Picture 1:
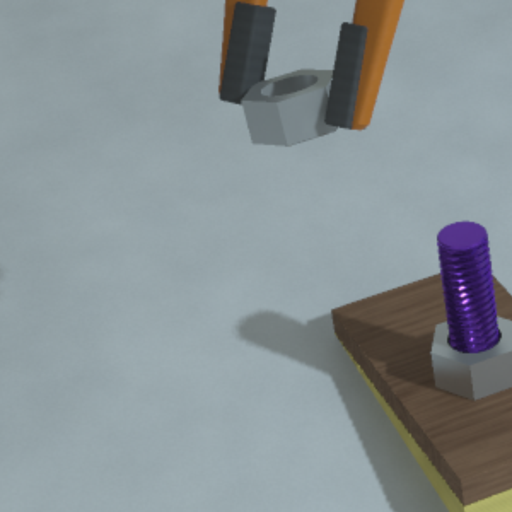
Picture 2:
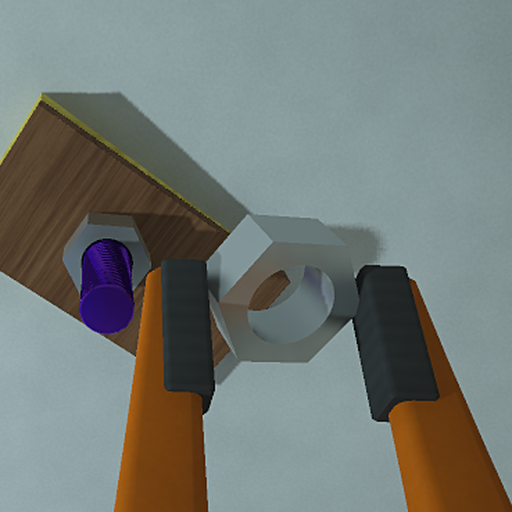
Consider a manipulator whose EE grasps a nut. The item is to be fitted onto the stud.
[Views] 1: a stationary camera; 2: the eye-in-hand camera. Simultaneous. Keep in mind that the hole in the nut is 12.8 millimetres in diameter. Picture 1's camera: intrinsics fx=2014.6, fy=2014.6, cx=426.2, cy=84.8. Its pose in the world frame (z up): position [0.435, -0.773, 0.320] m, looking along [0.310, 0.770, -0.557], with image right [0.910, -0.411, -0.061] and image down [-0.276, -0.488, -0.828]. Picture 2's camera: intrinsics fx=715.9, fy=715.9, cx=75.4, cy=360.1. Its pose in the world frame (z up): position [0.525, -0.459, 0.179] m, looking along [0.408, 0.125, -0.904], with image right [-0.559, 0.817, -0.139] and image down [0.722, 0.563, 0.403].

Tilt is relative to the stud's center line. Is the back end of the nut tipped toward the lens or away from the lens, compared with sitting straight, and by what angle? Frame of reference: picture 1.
Away from the lens, 11°

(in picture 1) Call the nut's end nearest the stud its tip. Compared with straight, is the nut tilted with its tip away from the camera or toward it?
It's tilted with its tip toward the camera.

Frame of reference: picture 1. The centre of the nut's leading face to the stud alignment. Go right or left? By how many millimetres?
Right, 32.3 mm

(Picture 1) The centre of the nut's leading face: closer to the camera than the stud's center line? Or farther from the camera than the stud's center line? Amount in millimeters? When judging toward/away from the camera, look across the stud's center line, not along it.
Closer, 2.6 mm

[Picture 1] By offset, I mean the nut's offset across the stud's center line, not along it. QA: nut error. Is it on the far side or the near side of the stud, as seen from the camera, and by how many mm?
Near side, 2.6 mm

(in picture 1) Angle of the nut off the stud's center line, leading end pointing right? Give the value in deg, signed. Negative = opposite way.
5
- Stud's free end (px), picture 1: [461, 233]
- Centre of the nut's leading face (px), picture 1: [300, 129]
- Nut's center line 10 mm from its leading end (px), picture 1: [289, 86]
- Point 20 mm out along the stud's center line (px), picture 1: [452, 157]
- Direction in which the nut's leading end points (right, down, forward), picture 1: [0.22, 0.93, 0.29]
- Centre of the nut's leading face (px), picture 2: [265, 274]
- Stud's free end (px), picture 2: [106, 310]
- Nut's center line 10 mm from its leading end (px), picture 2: [290, 305]
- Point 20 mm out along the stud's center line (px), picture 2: [106, 353]
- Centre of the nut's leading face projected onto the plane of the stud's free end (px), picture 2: [231, 211]
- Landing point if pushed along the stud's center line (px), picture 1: [321, 259]
